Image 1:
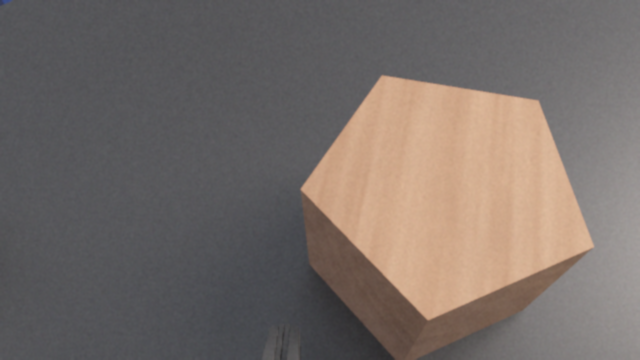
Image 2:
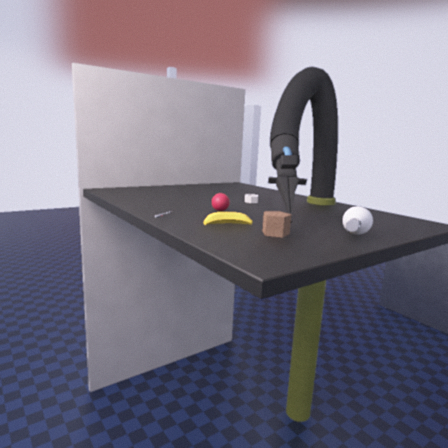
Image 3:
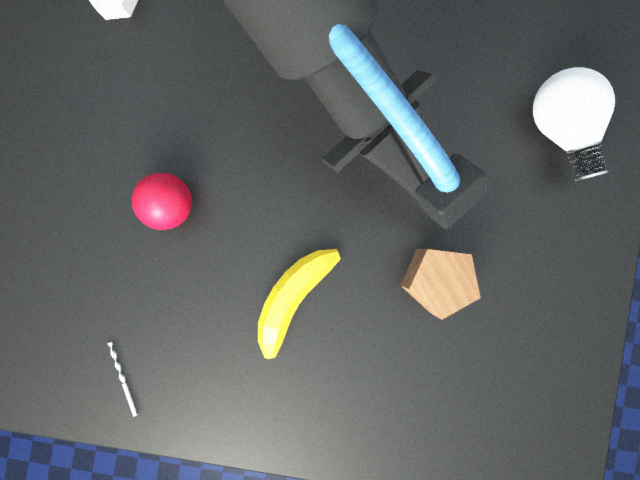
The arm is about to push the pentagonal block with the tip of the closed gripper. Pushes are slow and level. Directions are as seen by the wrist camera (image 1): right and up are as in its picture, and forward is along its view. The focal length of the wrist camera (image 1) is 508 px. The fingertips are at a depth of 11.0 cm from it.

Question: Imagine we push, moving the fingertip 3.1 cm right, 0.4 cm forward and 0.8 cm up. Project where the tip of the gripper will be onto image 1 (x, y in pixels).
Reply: (423, 293)

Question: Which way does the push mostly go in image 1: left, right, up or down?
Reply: right

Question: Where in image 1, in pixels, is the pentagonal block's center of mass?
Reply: (430, 221)

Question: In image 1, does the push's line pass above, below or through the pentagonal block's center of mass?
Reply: Below it

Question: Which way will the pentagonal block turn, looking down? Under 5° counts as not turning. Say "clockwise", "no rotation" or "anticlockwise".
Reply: anticlockwise
